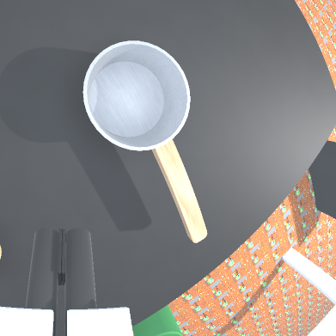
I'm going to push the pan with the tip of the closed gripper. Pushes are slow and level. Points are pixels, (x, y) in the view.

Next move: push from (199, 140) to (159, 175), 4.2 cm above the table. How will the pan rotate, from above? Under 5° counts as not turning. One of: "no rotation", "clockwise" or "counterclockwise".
clockwise
